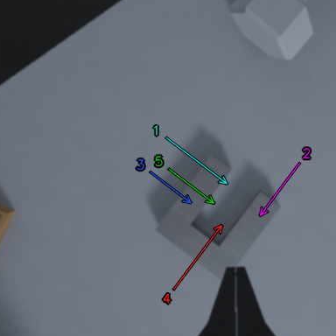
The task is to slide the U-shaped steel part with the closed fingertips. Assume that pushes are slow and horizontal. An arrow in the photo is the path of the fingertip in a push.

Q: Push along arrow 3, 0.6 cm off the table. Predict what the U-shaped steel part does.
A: It slides along with almost no turn.
